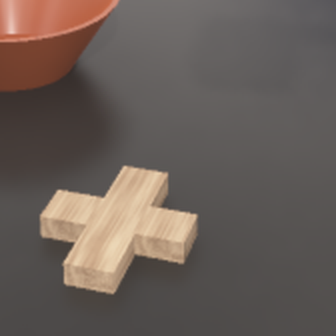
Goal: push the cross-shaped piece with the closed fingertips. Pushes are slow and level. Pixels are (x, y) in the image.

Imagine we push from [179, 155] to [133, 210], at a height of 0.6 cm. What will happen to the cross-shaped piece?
It slides along with almost no turn.
